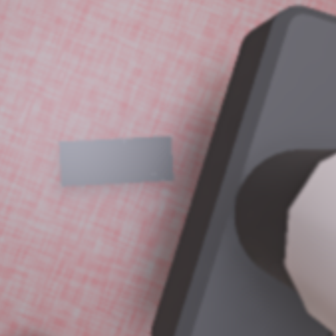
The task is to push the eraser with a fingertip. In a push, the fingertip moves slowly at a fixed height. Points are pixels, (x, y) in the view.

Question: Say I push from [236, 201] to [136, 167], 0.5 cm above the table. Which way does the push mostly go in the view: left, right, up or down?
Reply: left

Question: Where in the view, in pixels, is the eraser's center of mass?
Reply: [115, 160]

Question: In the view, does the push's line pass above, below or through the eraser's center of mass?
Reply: Through it

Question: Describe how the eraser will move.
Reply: It slides along with almost no turn.
